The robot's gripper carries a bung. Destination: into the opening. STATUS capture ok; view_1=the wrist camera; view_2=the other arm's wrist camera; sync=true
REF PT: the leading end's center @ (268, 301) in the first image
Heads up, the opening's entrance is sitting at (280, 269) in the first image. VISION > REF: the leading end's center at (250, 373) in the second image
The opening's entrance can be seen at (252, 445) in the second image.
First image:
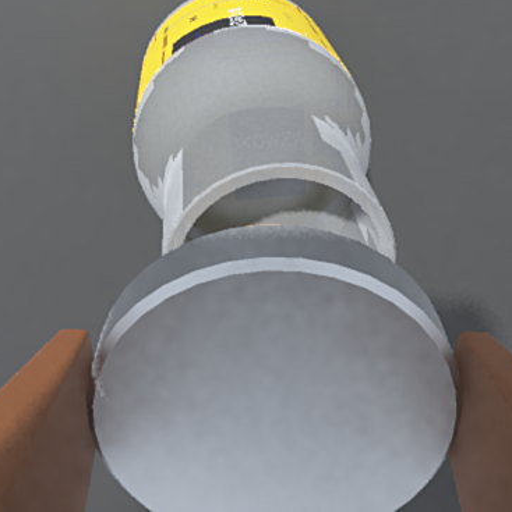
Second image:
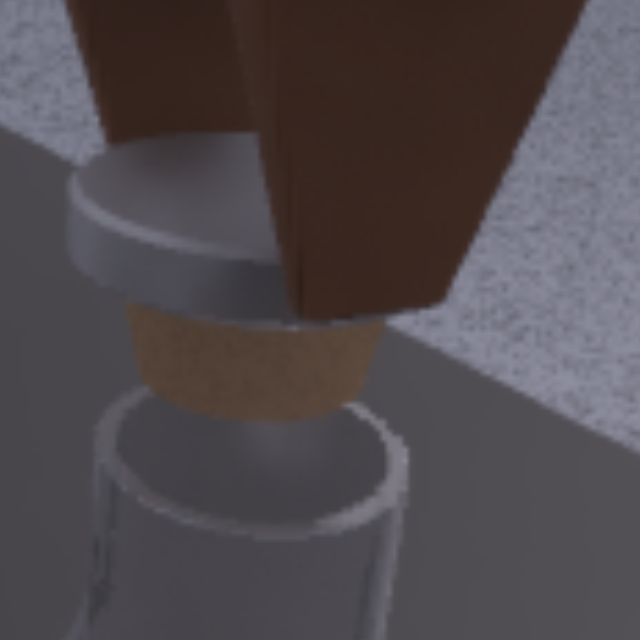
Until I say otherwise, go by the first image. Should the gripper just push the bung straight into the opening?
Not yet. Swing the bung's rear end 5 degrees right, pivoting on its leading end. Move the bung 3 mm right and 1 mm farther from the camera. Then guide it straight in.
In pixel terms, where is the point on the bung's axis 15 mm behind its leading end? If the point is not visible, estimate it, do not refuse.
(271, 372)
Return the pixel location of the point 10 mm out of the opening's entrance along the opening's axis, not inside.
(289, 309)
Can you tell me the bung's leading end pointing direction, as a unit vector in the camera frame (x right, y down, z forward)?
[0.01, -0.40, 0.92]
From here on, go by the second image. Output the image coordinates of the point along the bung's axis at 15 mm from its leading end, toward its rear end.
(258, 254)
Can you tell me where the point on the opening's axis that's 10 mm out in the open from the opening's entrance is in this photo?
(261, 371)
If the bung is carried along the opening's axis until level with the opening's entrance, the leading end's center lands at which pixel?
(243, 433)
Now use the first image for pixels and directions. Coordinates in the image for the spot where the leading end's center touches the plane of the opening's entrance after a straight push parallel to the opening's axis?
(262, 269)
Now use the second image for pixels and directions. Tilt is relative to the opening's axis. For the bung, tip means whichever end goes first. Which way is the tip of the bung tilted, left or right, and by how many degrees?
Right, 2 degrees
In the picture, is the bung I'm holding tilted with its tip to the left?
No
